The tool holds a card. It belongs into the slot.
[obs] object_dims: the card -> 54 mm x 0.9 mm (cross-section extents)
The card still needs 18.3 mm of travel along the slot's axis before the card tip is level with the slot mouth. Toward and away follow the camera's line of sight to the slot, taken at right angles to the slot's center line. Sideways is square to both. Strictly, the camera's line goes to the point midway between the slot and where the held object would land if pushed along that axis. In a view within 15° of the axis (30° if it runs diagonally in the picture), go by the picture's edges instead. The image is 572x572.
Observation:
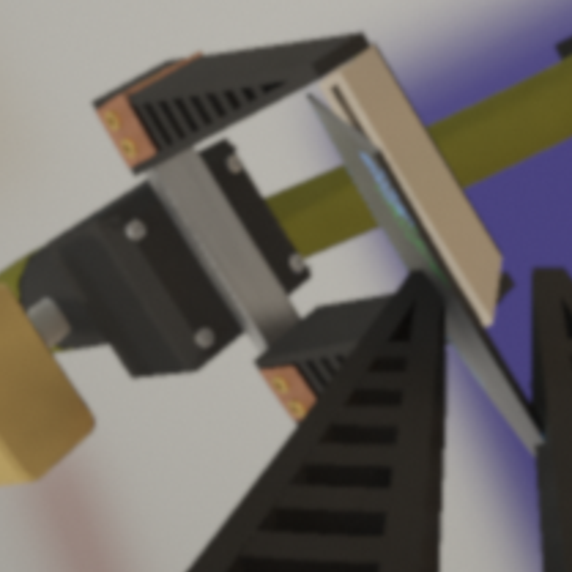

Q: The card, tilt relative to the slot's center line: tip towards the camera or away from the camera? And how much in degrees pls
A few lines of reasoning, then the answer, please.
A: Tip at (383, 227)
50 mm back along its center line: (442, 301)
If it were straight, that would be at (319, 354)
The difference has a component of 89.7 px towards the camera
At about 6.93 px/mm, that's 89.7 / 6.93 = 12.9 mm
Its back end leans asin(12.9 / 50) = 15° that way, so its tip points away from the camera
=> 15° away
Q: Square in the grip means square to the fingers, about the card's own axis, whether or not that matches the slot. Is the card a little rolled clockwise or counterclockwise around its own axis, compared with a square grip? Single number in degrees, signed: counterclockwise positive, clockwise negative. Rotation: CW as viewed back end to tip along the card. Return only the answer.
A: 28
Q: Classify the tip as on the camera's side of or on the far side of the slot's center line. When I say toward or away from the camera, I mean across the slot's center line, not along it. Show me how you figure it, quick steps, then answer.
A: Tip at (383, 227), slot at (406, 207)
Gap along the axis ≈ 18.3 mm
Pushed straight in, it lands at (399, 195)
Its miss has a component of 7.6 px towards the camera
Scale that way ≈ 4.85 px/mm
Offset = 7.6 / 4.85 = 1.6 mm
=> camera's side
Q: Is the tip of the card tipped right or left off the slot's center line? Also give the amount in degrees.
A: 13° left
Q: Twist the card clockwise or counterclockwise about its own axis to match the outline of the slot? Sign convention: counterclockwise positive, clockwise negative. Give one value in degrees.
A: 2
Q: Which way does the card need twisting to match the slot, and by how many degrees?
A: Counterclockwise, 2°
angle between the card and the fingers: 21°
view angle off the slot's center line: 20°
